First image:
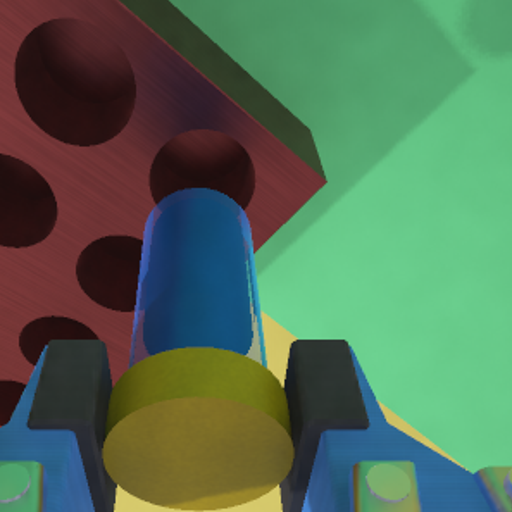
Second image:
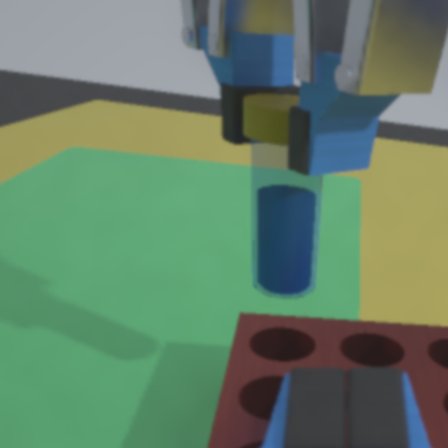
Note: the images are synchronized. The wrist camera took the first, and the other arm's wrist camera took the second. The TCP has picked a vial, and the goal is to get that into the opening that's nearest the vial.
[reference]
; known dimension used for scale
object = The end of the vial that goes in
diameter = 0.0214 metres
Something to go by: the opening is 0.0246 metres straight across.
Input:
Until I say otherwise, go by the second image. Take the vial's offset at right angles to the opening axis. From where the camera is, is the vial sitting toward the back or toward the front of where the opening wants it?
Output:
front
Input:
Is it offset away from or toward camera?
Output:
Toward
